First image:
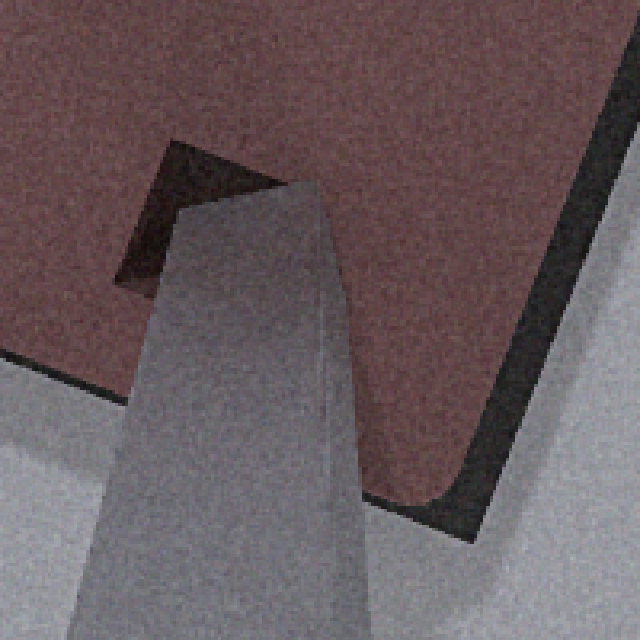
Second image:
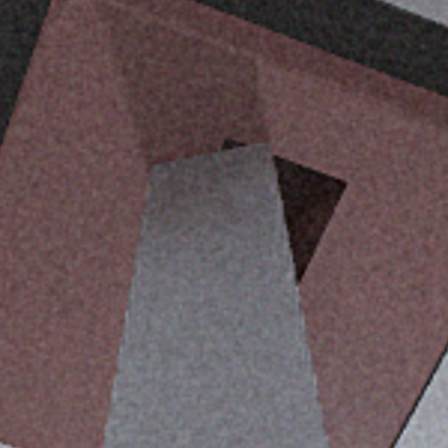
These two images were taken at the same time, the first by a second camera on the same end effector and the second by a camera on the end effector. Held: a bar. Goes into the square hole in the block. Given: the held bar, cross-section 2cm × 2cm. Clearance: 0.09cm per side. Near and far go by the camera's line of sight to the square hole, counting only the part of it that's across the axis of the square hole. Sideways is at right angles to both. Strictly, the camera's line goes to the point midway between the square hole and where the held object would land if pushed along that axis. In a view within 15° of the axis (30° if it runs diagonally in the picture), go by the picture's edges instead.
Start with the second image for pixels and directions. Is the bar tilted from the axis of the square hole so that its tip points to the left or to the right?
right
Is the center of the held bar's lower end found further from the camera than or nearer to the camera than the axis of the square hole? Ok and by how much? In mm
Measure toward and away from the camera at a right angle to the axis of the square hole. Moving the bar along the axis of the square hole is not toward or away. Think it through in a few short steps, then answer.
The second image: tip at (220,212), square hole at (261,218)
The first image: tip at (262,263), square hole at (214,239)
Let g be the gap along the axis, d the offset away from the second image's camera, and s the offset to the right in the second image
s ≈ -6.2 mm
In the second image it looks -2.7 mm out along the axis: 0.38 g + 0.92 d + 0.03 s = -2.7
In the first image it looks 0.2 mm out along the axis: 0.28 g - 0.75 d + 0.6 s = 0.2
Solving: g = 3.2 mm, d = -4.0 mm
=> nearer, 4.0 mm
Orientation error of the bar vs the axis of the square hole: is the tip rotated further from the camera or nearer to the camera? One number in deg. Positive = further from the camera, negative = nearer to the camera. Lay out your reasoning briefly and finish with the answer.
If it were straight, the bar would be seen about 22° from end-on
It's seen about 16° from end-on
Its rear end leans 22 - 16 = 6° nearer to the camera, so its tip points further from the camera
=> 6
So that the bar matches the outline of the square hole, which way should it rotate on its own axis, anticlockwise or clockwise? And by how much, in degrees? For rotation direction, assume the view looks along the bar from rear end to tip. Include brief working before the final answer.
Across its tip, its midline runs from (161,224) to (281,199)
Matched to the square hole, that would run from (164,190) to (277,234)
So it's rolled about 34° anticlockwise
=> clockwise, 34 deg
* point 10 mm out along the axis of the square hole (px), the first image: (205,259)
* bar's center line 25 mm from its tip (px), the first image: (256,341)
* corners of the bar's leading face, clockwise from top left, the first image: (174,210), (318,177), (348,315), (206,349)
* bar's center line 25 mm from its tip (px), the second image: (222,259)
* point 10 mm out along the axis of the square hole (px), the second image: (267,241)
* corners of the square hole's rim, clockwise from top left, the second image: (225,137), (348,182), (294,294), (176,253)
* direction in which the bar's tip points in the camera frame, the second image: [0.06, -0.37, 0.93]
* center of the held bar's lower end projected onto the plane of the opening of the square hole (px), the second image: (219,205)
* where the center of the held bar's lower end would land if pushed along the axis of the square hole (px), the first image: (264,257)
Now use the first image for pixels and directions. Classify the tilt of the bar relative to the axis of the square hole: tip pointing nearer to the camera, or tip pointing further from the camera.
nearer
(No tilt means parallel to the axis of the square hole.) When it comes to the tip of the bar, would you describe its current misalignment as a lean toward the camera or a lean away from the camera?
Toward
